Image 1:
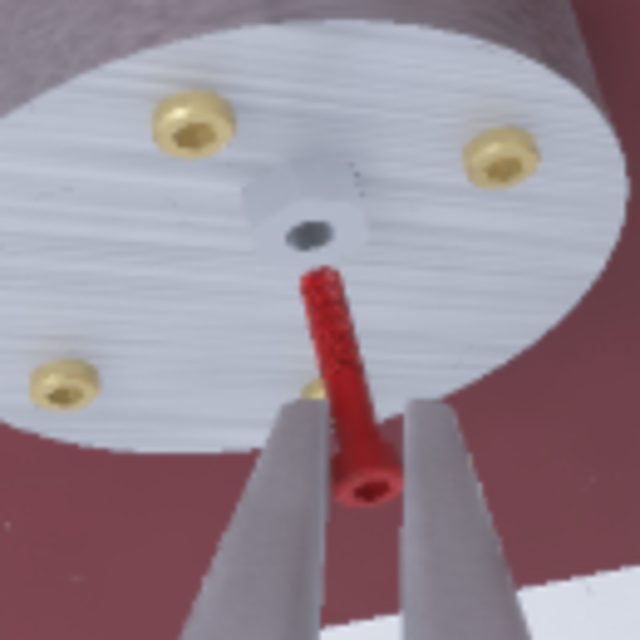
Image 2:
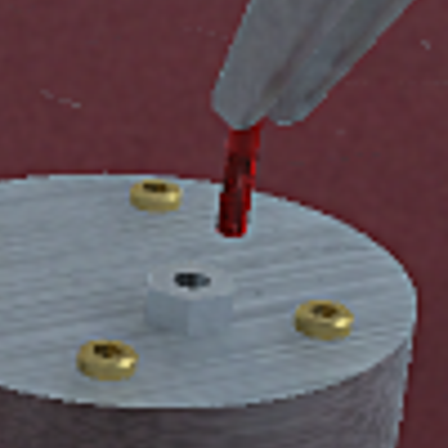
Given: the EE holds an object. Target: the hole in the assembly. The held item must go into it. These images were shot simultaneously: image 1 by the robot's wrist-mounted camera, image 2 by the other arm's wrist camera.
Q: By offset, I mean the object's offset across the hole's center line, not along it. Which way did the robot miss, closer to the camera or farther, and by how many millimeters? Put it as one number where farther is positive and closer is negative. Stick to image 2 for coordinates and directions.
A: -2 mm

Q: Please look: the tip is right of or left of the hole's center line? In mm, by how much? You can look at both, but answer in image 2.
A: right, 3 mm

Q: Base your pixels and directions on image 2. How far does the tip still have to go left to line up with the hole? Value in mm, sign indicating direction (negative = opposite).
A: 3
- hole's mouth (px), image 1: (310, 235)
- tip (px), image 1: (319, 279)
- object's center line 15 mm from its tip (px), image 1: (366, 468)
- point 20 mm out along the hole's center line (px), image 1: (362, 484)
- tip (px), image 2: (231, 231)
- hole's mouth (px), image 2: (191, 280)
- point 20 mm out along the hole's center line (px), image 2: (210, 82)
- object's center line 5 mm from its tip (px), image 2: (237, 182)
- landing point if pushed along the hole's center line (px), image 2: (224, 291)
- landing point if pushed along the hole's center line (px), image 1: (304, 205)
